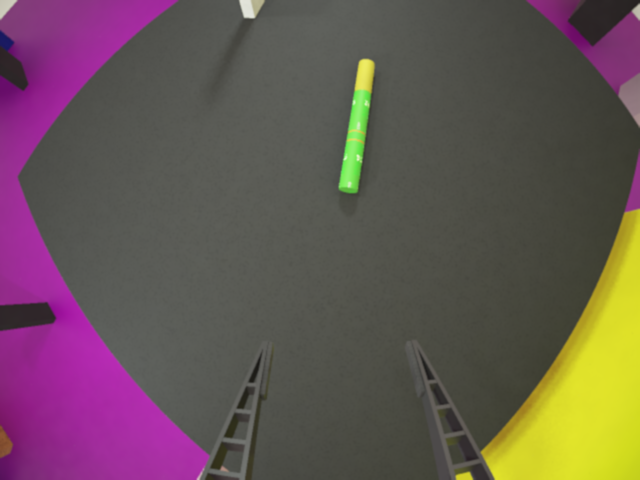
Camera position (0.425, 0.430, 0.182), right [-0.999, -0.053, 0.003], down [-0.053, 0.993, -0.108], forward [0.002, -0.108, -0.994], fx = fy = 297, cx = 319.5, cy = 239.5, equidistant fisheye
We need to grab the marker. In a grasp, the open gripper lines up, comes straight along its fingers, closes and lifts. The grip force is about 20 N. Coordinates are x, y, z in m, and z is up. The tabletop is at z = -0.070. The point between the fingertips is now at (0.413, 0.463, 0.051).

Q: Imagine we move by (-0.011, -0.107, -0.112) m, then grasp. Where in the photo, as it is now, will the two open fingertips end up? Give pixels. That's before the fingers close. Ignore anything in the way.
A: (315, 184) and (384, 186)

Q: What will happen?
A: It's held firmly, and lifts cleanly.

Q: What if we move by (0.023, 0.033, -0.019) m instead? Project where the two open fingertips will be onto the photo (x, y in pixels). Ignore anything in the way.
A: (236, 390) and (347, 394)

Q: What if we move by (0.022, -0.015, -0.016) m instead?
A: (237, 304) and (357, 306)

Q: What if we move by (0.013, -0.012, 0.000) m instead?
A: (245, 316) and (379, 318)

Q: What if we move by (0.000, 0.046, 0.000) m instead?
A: (271, 432) and (395, 430)
